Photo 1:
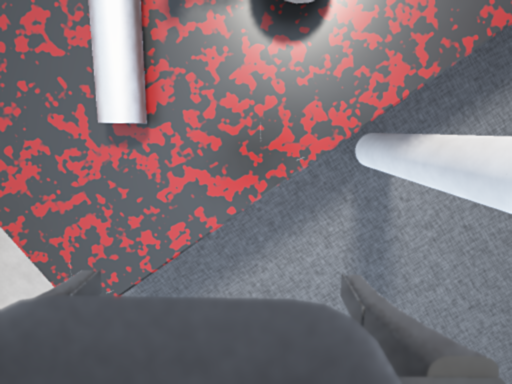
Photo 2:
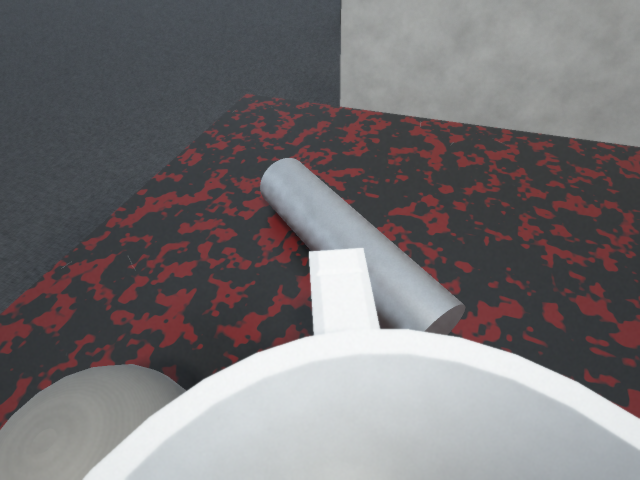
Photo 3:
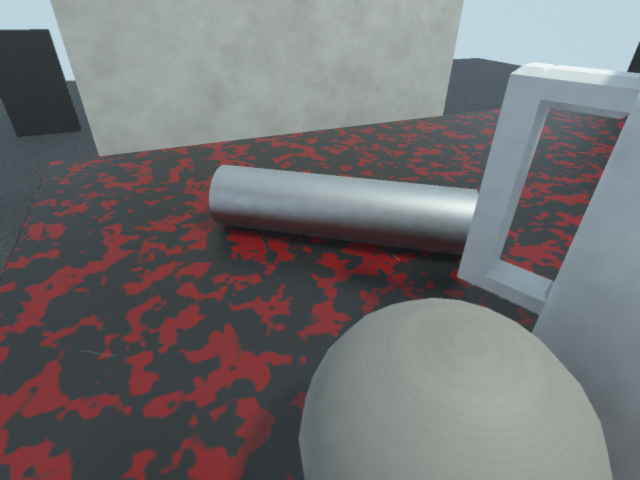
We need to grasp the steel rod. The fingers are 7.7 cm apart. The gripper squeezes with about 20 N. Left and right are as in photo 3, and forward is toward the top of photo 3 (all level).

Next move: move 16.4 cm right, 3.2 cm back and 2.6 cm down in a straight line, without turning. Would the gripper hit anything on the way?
No
